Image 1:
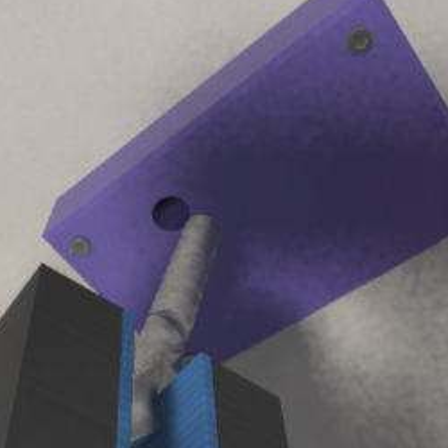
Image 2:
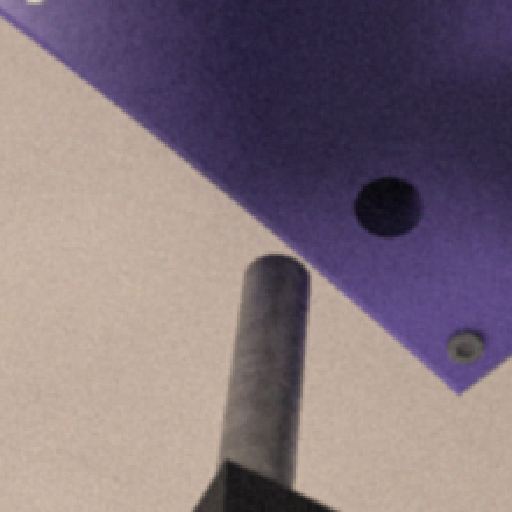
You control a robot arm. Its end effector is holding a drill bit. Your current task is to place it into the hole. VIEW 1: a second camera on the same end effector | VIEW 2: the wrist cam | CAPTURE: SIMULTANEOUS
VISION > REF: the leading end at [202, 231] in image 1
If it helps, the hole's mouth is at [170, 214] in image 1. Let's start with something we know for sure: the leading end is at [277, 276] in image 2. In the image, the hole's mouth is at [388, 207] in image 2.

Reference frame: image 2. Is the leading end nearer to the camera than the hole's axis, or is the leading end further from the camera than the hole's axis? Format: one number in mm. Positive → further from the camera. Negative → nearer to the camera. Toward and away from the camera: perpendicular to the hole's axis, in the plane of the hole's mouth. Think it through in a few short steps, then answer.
Image 2: leading end at [277, 276], hole at [388, 207]
Image 1: leading end at [202, 231], hole at [170, 214]
Let g be the gap along the axis, d the offset away from image 2's camera, and s the offset to the right in image 2
s ≈ -10.3 mm
In image 2 it looks 4.7 mm out along the axis: 0.44 g + 0.9 d + 0.08 s = 4.7
In image 1 it looks 5.0 mm across the axis (right is positive): -1.0 d + 0.04 s = 5.0
Solving: g = 23.6 mm, d = -5.4 mm
Answer: -5.4
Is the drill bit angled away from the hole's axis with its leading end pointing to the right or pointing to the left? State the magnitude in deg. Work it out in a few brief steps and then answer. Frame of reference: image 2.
Leading end at [277, 276]
20 mm back along its center line: [259, 440]
If it were straight, that would be at [271, 412]
The difference has a component of 14.3 px to the left
At about 14.01 px/mm, that's 14.3 / 14.01 = 1.0 mm
Its back end leans asin(1.0 / 20) = 3° that way, so its leading end points to the right
Answer: 3 deg right
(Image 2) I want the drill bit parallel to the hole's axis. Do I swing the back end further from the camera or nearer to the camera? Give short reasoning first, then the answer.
If it were straight, the drill bit would be seen about 29° from end-on
It's seen about 37° from end-on
Its back end leans 37 - 29 = 8° further from the camera, so its leading end points nearer to the camera
Answer: Nearer
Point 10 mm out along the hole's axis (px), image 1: [167, 241]
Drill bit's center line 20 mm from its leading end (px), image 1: [178, 298]
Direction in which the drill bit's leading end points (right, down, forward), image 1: [0.24, -0.58, 0.78]
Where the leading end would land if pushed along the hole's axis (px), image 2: [283, 162]
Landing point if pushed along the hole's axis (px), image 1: [207, 162]
